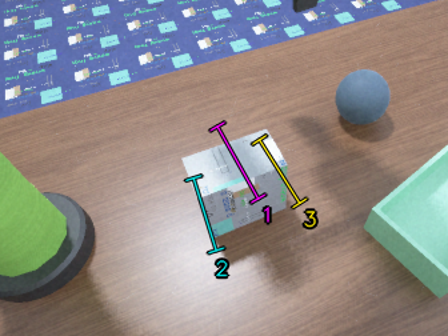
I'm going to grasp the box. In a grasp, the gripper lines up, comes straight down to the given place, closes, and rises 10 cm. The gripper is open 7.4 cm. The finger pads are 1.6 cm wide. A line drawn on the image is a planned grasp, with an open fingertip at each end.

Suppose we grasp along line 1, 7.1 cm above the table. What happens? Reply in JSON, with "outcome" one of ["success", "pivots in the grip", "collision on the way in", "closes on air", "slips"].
{"outcome": "closes on air"}
